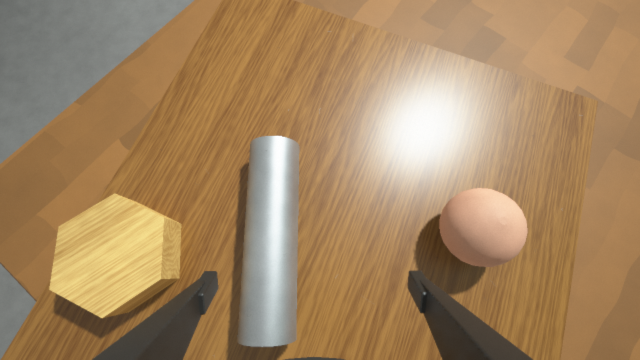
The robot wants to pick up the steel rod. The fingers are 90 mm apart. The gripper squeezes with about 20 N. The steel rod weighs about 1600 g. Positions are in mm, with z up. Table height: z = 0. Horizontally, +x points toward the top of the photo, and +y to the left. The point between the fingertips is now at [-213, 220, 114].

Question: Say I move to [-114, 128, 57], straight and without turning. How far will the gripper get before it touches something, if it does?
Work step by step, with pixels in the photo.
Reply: Path of the gripper's tip: [313, 279] to [437, 138]
Height above the table: 114 mm to 57 mm
Nothing is in the way.
Answer: All the way

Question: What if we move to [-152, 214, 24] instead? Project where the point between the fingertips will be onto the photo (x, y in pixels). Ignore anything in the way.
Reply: [320, 198]

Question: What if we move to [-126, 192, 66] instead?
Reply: [353, 148]
